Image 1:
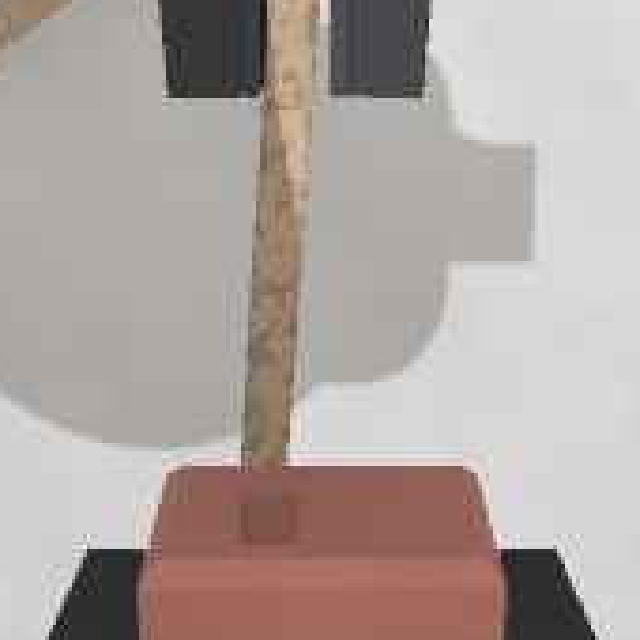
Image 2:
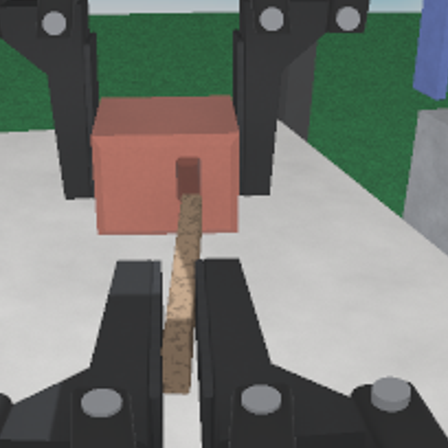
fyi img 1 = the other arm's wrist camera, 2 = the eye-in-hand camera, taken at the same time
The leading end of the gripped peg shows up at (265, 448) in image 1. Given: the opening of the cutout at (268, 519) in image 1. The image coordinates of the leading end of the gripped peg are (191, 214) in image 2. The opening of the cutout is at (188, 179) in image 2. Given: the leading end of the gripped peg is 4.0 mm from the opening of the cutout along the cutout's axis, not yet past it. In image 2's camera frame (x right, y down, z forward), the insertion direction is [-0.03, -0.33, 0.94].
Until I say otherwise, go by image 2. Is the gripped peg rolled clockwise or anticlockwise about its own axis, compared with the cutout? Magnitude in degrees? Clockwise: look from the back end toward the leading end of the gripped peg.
0 degrees
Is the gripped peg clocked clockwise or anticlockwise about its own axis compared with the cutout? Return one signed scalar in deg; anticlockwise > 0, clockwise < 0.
0
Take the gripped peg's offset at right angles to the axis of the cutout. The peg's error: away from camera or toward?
Away from the camera.
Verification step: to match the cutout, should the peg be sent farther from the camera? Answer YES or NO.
NO
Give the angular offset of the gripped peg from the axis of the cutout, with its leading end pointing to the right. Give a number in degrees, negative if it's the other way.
4
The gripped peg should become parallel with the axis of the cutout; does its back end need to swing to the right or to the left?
Right
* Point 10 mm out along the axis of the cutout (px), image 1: (267, 407)
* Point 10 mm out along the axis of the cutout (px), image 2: (190, 201)
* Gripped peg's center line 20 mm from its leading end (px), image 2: (186, 267)
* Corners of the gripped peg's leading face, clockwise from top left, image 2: (181, 194), (201, 194), (202, 234), (182, 233)
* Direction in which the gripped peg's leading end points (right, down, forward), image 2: [0.05, -0.34, 0.94]
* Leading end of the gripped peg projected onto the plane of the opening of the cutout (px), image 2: (191, 205)
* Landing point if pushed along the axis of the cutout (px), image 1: (266, 491)
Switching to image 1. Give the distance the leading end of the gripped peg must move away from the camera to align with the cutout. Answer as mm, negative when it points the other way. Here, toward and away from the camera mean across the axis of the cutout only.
-5.7
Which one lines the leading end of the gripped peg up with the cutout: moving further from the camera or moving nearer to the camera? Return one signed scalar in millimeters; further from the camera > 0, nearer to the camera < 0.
-5.7
